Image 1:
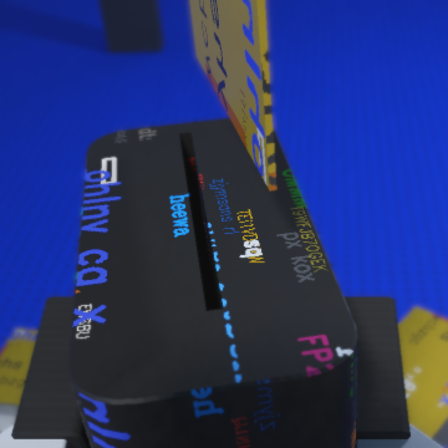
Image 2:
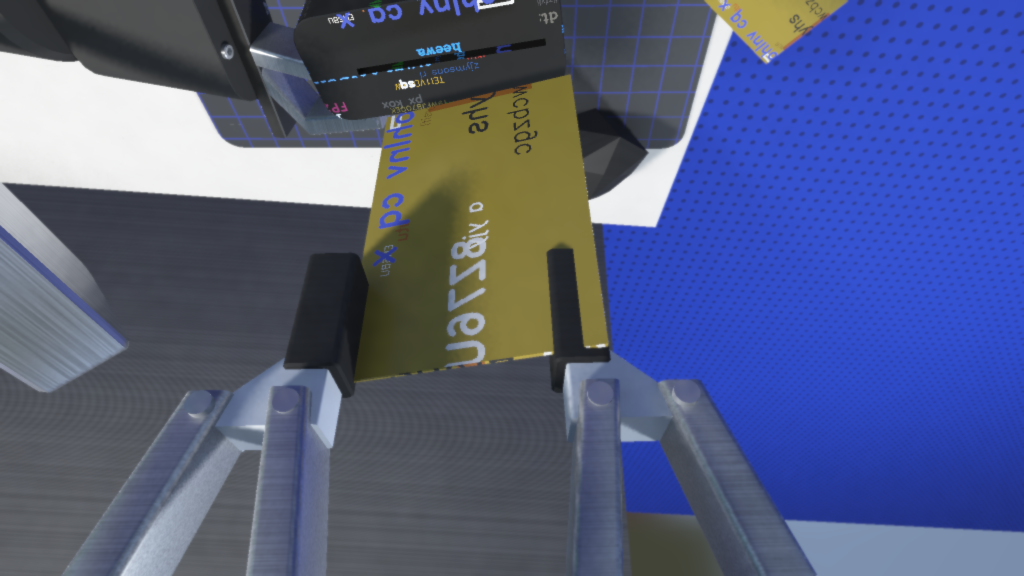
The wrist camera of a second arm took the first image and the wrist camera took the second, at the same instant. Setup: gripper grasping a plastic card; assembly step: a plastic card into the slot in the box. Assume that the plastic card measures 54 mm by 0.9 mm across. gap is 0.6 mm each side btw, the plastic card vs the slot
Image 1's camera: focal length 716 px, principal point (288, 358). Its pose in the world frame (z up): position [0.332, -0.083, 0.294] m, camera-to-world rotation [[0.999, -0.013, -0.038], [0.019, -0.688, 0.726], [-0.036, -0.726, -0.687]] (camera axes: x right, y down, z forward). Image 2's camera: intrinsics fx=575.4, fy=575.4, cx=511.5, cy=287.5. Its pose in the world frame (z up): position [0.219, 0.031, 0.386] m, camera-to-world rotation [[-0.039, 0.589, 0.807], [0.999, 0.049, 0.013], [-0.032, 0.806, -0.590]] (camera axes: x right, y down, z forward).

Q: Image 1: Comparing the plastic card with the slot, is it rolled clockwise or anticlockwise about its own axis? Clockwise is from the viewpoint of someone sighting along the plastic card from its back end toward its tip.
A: anticlockwise
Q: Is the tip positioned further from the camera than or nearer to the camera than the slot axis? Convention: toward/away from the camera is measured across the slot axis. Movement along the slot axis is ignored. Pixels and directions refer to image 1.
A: further
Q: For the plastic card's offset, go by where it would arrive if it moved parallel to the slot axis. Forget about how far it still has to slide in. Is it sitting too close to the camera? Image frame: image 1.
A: No
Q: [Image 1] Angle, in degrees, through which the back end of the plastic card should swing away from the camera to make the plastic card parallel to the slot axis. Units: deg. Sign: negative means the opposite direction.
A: 0
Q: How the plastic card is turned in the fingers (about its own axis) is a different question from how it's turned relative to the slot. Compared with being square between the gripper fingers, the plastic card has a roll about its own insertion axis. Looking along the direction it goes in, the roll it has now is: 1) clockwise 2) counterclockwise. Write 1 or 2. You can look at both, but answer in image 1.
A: 2
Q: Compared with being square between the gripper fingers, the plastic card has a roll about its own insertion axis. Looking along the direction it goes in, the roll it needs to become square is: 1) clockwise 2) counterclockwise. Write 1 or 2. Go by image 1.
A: 1
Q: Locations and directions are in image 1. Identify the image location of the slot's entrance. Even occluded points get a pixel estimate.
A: (197, 204)
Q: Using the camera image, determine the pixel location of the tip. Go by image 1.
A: (229, 111)
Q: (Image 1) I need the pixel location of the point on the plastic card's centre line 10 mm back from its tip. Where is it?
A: (222, 42)
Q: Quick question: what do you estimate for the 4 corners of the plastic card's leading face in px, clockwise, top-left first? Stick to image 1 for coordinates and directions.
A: (197, 59), (202, 59), (274, 186), (267, 187)
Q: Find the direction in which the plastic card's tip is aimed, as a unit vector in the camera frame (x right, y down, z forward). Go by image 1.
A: [0.04, 0.76, 0.65]
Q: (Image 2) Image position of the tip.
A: (476, 97)
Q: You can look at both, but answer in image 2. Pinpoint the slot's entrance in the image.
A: (449, 57)
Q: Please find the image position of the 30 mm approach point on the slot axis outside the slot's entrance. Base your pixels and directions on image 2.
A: (444, 123)
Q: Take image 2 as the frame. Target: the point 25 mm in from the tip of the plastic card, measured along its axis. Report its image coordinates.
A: (474, 156)
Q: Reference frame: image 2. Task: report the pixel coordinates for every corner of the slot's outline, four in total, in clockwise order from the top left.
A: (356, 68), (544, 38), (545, 45), (359, 75)
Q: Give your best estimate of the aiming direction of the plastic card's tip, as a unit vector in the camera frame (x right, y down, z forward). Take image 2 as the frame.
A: [-0.02, -0.80, 0.60]
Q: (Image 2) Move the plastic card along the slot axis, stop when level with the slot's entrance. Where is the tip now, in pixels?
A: (477, 74)
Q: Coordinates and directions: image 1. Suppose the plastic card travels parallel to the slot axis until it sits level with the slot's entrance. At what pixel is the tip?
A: (235, 180)
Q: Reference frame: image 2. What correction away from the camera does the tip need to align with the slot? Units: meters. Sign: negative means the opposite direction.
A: -0.0047
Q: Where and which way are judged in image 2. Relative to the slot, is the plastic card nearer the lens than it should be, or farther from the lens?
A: Farther
